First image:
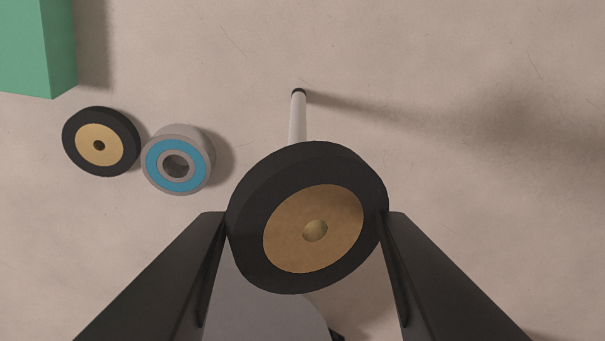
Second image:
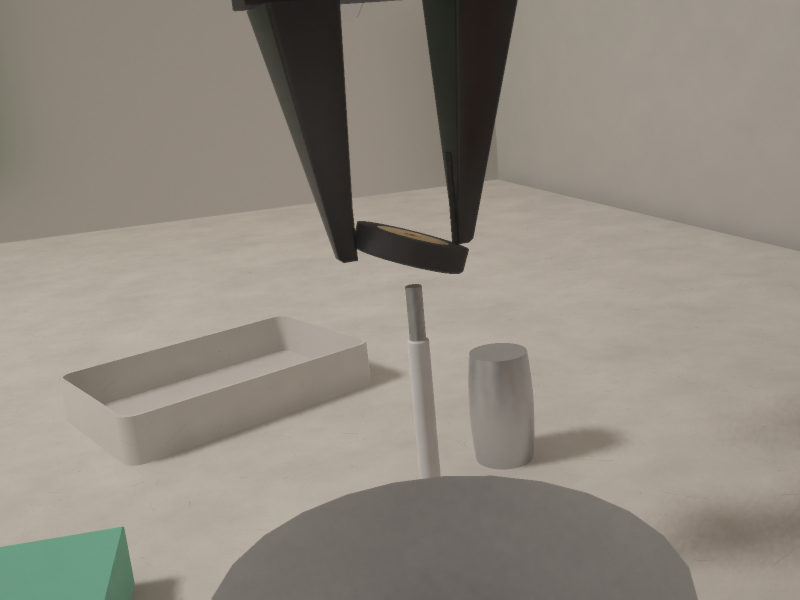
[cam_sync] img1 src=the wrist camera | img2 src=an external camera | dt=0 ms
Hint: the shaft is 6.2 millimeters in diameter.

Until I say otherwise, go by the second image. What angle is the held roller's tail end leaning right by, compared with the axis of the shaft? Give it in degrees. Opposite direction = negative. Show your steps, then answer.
Leading end at (407, 259)
10 mm back along its center line: (413, 233)
If it were straight, that would be at (404, 233)
The difference has a component of 8.7 px right
At about 2.67 px/mm, that's 8.7 / 2.67 = 3.3 mm
Its tail end leans asin(3.3 / 10) = 19° that way, so its leading end points left
Answer: 19
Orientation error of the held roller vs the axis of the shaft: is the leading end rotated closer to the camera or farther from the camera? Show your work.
If it were straight, the held roller would be seen about 78° from end-on
It's seen about 84° from end-on
Its tail end leans 84 - 78 = 6° farther from the camera, so its leading end points closer to the camera
Answer: Closer
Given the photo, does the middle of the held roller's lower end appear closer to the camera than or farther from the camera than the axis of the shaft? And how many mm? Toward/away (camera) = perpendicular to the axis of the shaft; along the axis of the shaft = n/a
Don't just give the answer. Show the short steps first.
The second image: leading end at (407, 259), shaft at (413, 286)
The first image: leading end at (302, 211), shaft at (295, 224)
Let g be the gap along the axis, d the offset away from the second image's camera, and s the offset to the right in the second image
s ≈ -1.4 mm
In the second image it looks 10.3 mm out along the axis: 0.97 g + 0.24 d = 10.3
In the first image it looks -3.6 mm out along the axis: 0.59 g - 0.77 d + 0.25 s = -3.6
Solving: g = 8.0 mm, d = 10.4 mm
Answer: 10.4 mm farther
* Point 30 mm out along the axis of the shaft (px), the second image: (406, 205)
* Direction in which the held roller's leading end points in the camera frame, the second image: [-0.24, 0.96, 0.15]
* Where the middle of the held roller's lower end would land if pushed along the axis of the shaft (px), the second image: (409, 279)
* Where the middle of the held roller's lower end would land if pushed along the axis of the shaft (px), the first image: (302, 195)
